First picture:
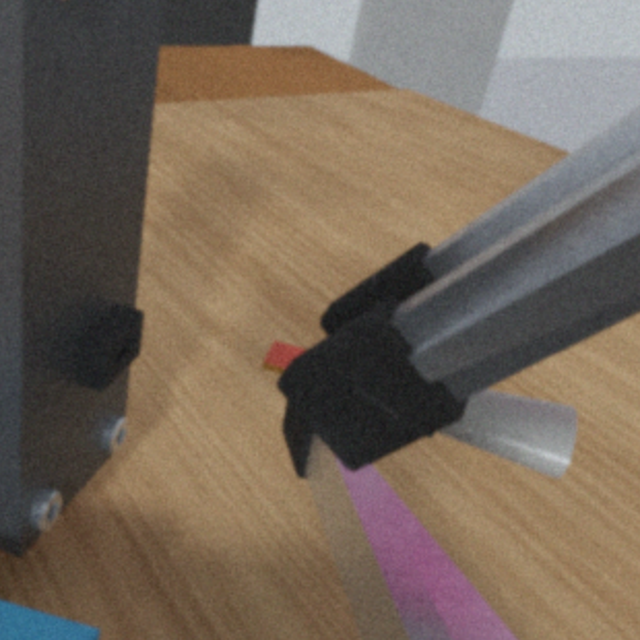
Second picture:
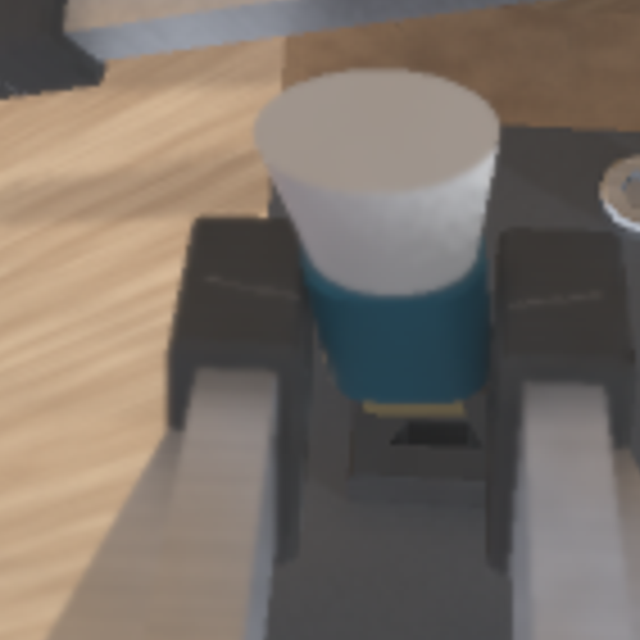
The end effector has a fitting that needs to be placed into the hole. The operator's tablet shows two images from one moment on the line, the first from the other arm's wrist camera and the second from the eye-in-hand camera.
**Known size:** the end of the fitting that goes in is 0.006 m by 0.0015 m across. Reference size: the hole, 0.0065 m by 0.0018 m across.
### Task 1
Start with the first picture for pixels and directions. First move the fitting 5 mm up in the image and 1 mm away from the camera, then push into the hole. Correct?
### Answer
No. That move goes the wrong way. Tilt the fitting's back end 5 deg toward the camera, pivoting on its leading end. Shift the fitting 5 mm down in the image and 1 mm away from the camera. Then guide it straight in.
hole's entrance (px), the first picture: x=125, y=351
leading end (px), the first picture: x=267, y=355
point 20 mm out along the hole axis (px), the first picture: x=264, y=395
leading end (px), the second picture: x=415, y=403
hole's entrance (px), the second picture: x=437, y=433
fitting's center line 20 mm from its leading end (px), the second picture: x=394, y=261
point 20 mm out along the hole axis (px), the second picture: x=447, y=326
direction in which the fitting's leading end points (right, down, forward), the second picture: [0.09, 0.38, 0.92]
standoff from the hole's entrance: 19 mm
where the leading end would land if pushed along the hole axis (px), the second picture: x=409, y=498
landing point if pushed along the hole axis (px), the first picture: x=133, y=316

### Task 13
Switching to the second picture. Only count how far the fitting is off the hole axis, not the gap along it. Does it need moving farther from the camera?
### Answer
Yes.

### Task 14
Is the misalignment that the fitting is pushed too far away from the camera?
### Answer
No
